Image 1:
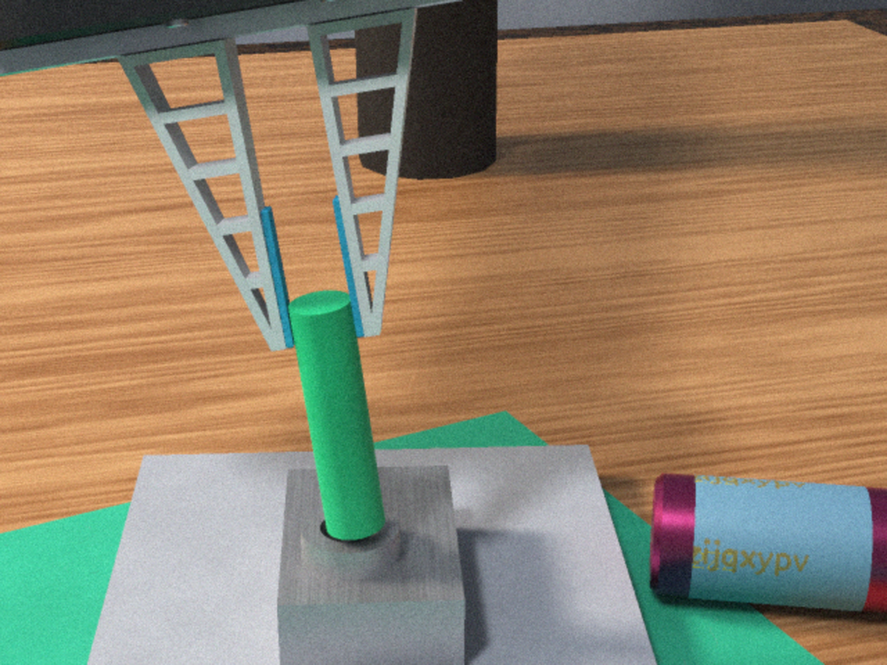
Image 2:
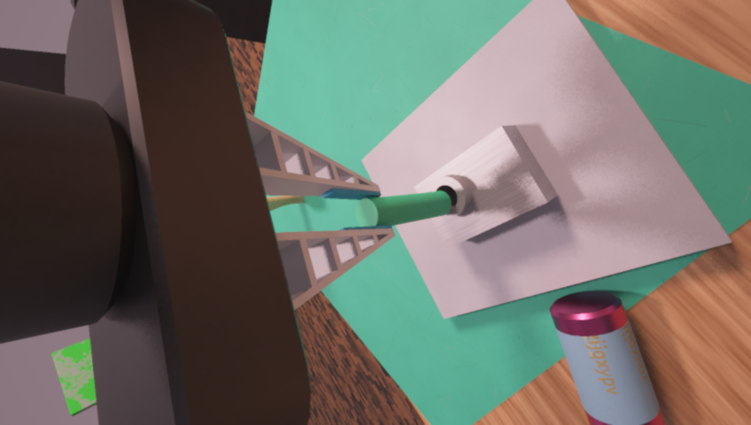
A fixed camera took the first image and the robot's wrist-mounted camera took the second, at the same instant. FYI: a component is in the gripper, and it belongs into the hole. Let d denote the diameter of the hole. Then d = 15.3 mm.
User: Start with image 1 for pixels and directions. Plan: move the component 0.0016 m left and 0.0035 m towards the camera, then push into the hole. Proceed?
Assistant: Not yet. That move goes the wrong way. Swing the component's tail end 7 degrees right, pivoting on its tip. Move the component 0.0016 m left and 0.0035 m away from the camera. Then slide it straight in.
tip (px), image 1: [356, 524]
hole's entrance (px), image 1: [350, 526]
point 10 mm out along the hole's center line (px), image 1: [349, 492]
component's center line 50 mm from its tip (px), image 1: [326, 344]
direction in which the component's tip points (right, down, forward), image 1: [0.12, 0.91, 0.39]
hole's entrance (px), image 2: [445, 197]
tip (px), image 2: [440, 203]
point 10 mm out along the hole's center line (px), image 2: [436, 200]
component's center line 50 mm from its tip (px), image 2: [382, 212]
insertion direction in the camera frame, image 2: [0.66, -0.22, 0.72]
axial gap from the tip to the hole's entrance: 0.0028 m
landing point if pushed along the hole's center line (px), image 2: [442, 202]
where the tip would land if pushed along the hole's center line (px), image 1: [356, 533]
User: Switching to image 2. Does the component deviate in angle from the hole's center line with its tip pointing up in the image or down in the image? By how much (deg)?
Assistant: down, 7 degrees
